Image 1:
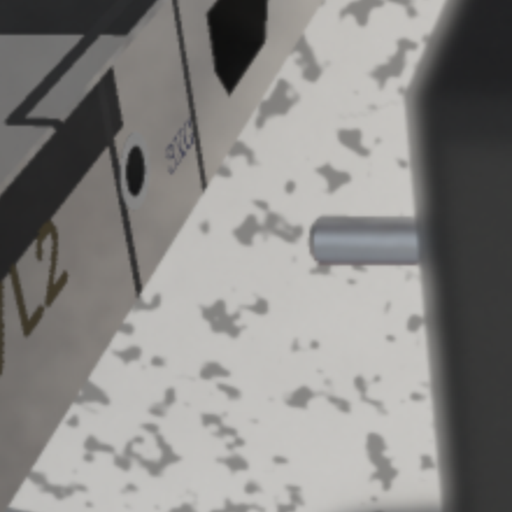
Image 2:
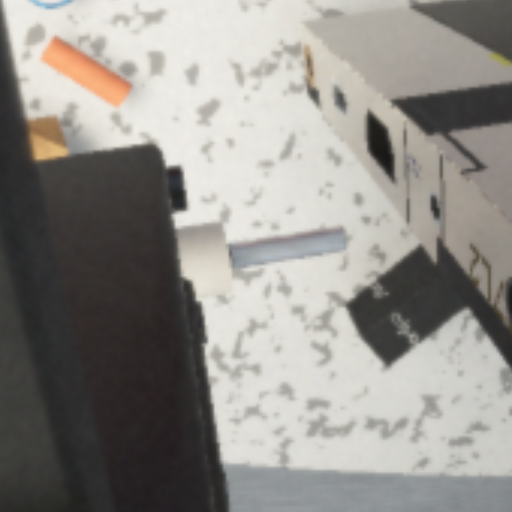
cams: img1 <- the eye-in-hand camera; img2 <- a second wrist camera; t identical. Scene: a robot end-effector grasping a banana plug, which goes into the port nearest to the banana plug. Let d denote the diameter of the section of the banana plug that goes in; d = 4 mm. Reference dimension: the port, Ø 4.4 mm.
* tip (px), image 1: x=313, y=240
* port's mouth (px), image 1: x=134, y=171
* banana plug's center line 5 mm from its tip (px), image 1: x=374, y=240
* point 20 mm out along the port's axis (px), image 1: x=367, y=172
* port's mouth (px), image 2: x=435, y=207
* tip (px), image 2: x=346, y=237
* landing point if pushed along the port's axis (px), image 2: x=453, y=219
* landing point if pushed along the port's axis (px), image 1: x=102, y=238
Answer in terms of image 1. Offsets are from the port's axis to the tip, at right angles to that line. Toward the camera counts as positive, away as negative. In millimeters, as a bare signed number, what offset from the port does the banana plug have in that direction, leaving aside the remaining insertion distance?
6.5
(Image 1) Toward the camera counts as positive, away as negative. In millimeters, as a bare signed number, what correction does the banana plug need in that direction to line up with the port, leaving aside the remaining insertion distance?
-6.5
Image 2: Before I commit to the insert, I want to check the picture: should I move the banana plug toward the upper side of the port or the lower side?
Move it toward the upper side in the picture.
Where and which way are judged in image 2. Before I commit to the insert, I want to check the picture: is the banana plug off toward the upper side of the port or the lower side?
It's off toward the lower side in the picture.
